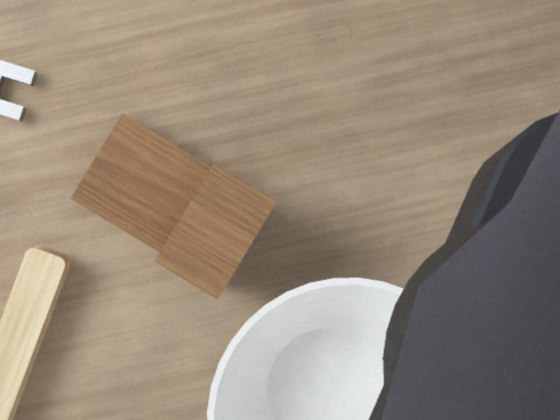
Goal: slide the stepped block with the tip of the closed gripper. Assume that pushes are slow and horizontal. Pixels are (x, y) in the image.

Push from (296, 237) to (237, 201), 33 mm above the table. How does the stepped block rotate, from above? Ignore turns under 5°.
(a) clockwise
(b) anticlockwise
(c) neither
b

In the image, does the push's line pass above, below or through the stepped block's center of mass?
Above it

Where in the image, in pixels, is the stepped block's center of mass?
(191, 214)

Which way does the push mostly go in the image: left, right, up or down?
left
